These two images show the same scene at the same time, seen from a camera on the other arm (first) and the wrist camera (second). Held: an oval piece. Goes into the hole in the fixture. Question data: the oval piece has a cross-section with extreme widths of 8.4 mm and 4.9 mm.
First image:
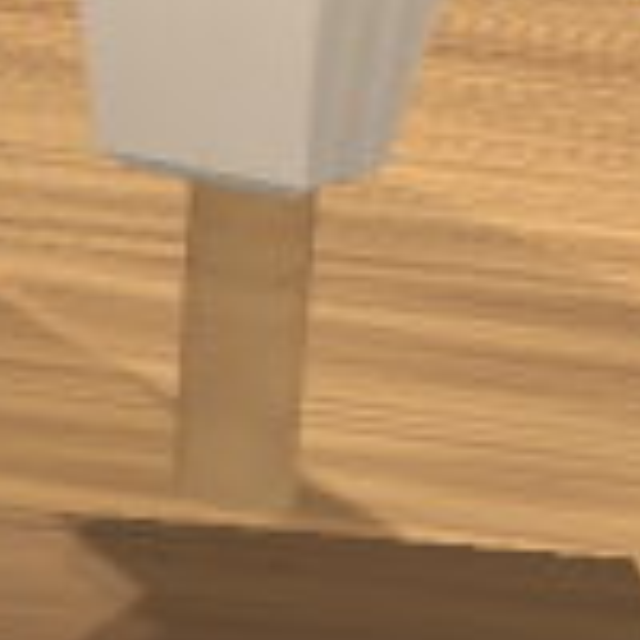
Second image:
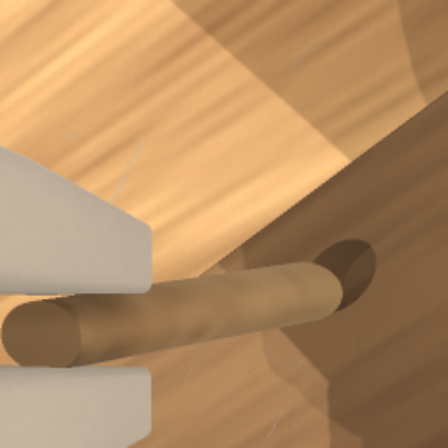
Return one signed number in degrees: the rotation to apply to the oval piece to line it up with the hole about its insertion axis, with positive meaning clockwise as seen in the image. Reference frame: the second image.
-27
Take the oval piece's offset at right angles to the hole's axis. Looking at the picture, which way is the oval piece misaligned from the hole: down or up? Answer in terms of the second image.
Down
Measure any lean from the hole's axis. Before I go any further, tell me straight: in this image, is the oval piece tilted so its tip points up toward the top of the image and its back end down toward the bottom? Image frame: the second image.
Yes
